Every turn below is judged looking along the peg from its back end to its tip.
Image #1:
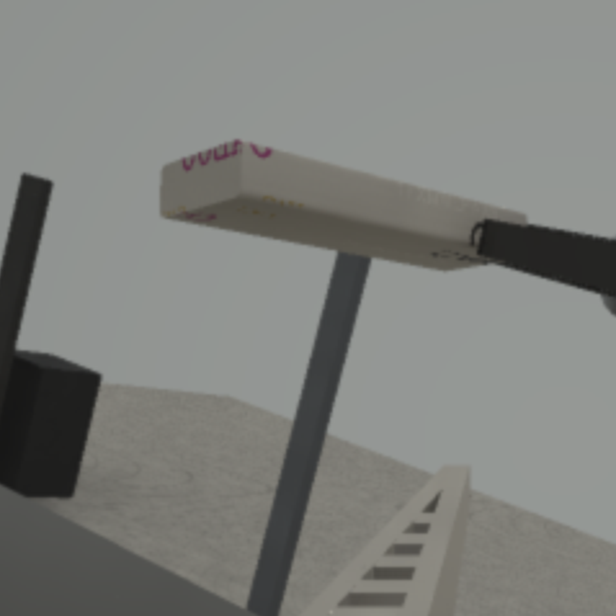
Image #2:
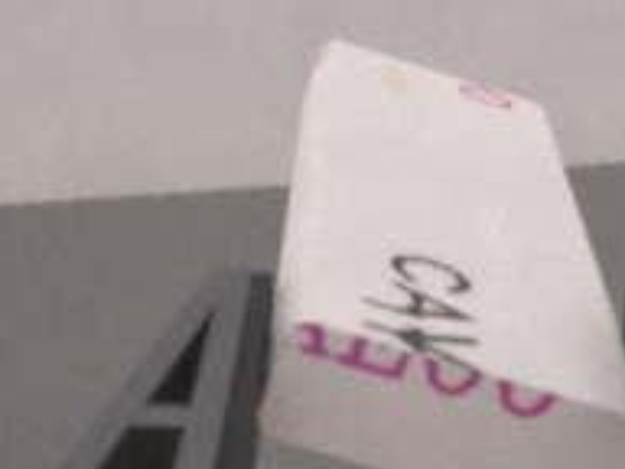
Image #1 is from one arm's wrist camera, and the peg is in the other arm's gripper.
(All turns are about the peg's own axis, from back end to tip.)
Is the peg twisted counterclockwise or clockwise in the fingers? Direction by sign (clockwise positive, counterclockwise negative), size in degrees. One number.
15.7
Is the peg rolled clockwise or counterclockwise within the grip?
clockwise
